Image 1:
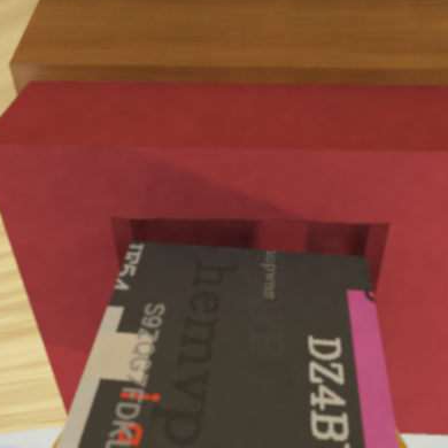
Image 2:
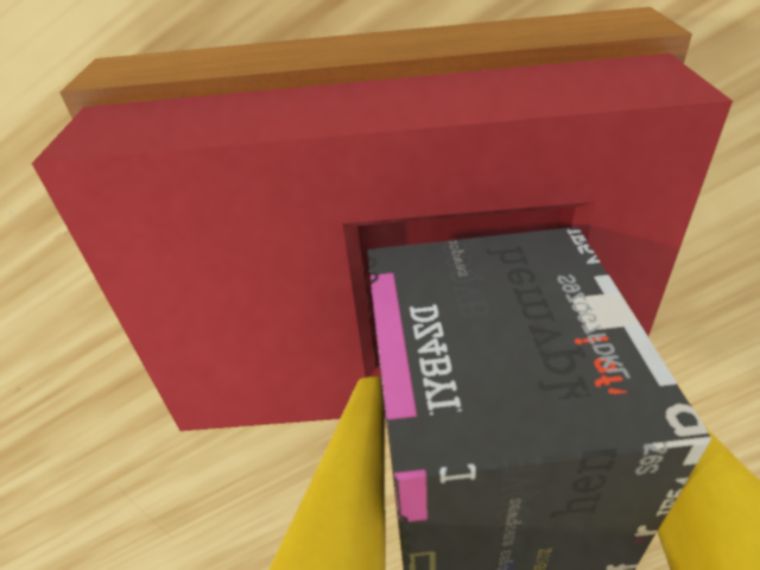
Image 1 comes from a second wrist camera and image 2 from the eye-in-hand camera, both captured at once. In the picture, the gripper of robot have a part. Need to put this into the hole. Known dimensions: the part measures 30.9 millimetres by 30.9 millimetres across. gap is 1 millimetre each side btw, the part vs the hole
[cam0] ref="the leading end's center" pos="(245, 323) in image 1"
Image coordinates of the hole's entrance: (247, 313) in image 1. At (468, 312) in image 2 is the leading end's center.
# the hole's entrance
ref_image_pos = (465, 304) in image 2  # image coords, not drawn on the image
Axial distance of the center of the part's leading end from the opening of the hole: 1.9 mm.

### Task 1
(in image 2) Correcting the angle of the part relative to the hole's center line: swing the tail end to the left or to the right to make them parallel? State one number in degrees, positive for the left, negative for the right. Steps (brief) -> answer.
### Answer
Leading end at (468, 312)
30 mm back along its center line: (519, 479)
If it were straight, that would be at (507, 481)
The difference has a component of 12.1 px to the right
At about 8.22 px/mm, that's 12.1 / 8.22 = 1.5 mm
Its tail end leans asin(1.5 / 30) = 3° that way, so its leading end points to the left
So: 3
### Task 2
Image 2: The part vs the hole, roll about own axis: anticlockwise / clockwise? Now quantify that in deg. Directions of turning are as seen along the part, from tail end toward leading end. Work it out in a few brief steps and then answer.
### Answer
Across its leading end, its midline runs from (378, 322) to (558, 302)
Matched to the hole, that would run from (378, 323) to (558, 302)
So it's rolled about 1° clockwise
So: 1 deg clockwise
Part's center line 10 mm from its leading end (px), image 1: (240, 383)
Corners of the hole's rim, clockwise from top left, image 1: (126, 227), (372, 233), (344, 381), (150, 374)
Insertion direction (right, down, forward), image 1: [0.04, -0.57, 0.82]
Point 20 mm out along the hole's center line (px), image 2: (487, 402)
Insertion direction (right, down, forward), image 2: [-0.04, -0.65, 0.76]
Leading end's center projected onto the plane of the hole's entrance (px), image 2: (466, 304)
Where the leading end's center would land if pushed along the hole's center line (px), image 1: (245, 313)
